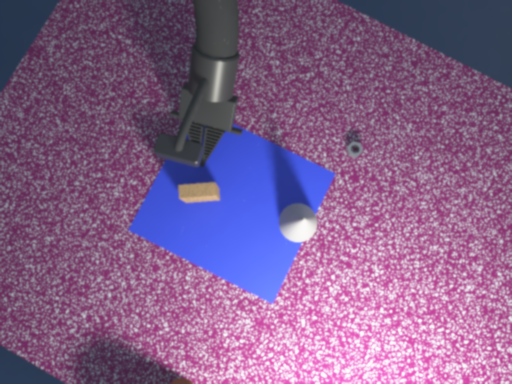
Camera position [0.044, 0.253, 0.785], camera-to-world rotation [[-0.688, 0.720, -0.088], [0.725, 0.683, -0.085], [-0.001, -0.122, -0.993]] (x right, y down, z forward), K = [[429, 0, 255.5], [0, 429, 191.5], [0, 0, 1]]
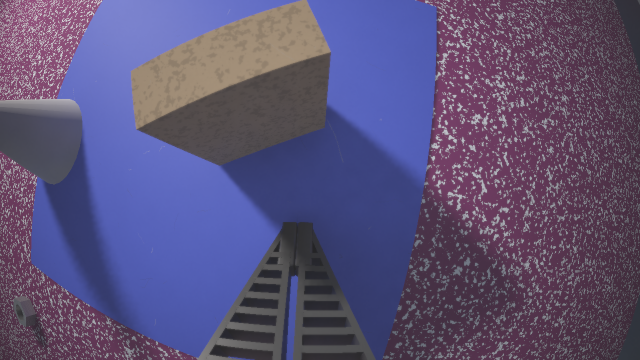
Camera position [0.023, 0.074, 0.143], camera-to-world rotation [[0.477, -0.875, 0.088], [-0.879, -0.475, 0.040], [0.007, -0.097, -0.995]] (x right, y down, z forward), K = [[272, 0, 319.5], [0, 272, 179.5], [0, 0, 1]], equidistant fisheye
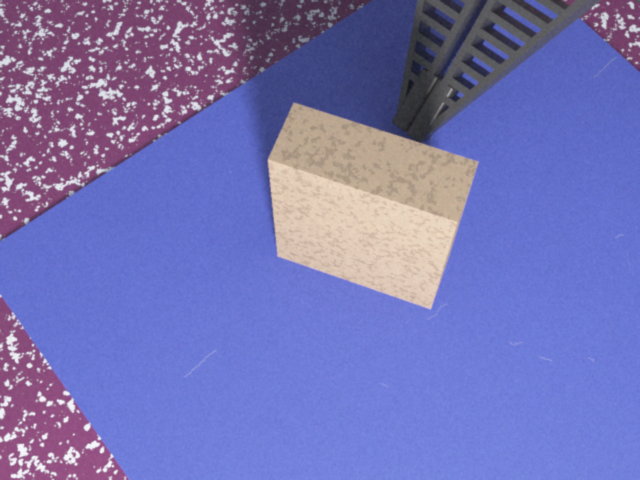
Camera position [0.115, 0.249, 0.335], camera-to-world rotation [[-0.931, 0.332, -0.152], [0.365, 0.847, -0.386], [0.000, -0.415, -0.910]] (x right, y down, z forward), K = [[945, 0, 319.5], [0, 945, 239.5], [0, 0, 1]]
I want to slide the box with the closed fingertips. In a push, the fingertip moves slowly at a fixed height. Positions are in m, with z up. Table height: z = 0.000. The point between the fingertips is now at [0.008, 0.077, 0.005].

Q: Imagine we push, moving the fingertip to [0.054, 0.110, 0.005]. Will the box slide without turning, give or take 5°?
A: No.

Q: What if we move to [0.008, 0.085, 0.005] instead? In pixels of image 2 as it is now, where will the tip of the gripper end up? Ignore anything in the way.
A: [284, 220]

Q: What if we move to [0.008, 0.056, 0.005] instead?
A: [335, 248]
